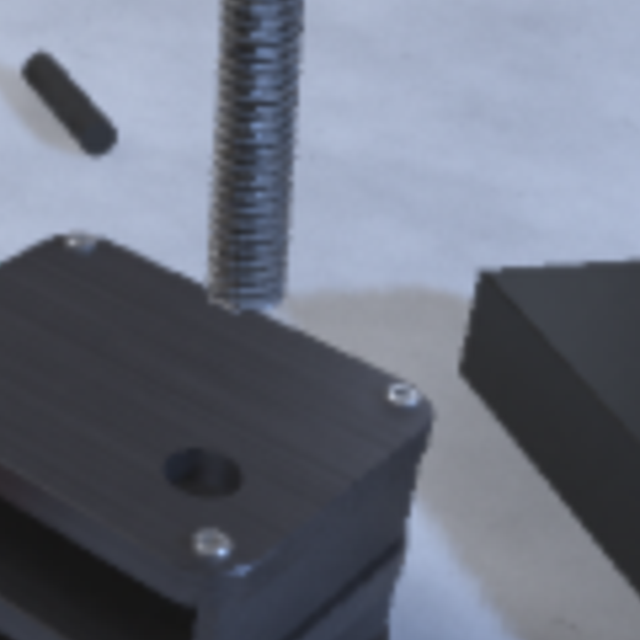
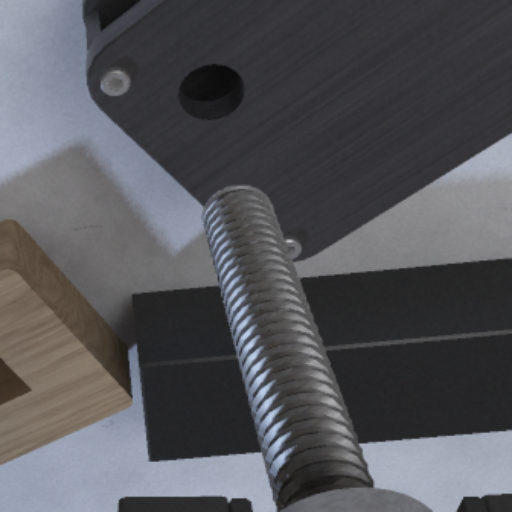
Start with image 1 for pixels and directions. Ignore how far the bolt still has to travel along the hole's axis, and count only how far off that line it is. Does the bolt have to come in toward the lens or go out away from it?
in
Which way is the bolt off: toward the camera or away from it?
Away from the camera, 0.8 mm.
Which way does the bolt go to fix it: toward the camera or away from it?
Toward the camera, 0.8 mm.
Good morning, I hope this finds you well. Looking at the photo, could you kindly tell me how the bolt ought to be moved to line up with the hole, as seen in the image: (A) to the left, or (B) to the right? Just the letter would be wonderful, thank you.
A
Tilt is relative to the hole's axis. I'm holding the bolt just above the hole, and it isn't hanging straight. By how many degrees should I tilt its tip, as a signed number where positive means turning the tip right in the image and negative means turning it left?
-4°
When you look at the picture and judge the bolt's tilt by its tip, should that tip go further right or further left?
The tip should go further left.
